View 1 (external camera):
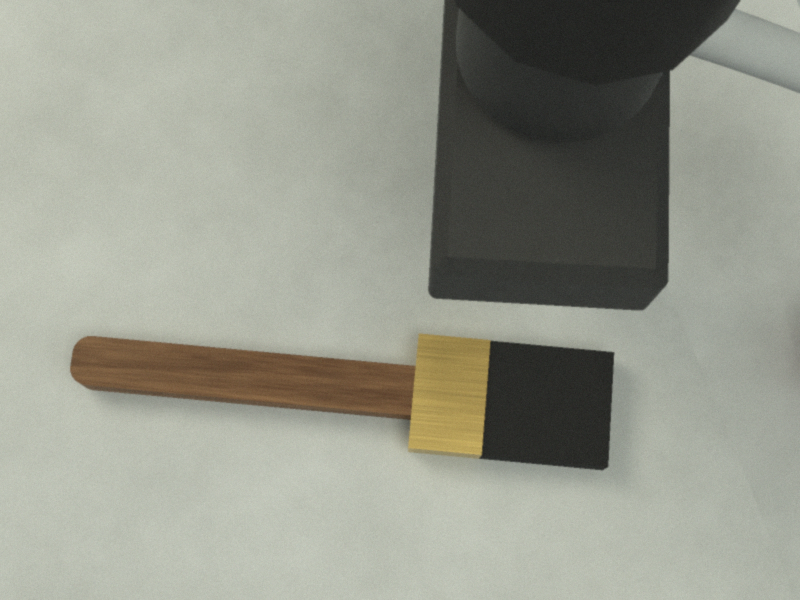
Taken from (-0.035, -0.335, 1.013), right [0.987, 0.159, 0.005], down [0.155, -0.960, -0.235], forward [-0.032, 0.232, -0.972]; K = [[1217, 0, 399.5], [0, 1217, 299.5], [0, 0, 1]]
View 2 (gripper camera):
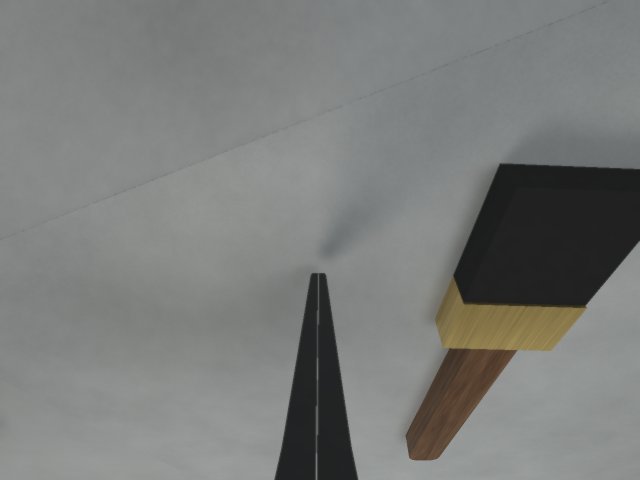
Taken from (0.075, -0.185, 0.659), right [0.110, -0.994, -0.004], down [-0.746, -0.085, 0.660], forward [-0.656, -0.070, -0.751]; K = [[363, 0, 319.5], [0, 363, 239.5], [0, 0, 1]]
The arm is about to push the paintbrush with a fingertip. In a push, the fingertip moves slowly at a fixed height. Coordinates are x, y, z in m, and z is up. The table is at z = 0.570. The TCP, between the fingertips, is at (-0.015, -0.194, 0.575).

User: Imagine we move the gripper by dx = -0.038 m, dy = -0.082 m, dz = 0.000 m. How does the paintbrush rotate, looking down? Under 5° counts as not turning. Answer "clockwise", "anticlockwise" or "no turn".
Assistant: no turn
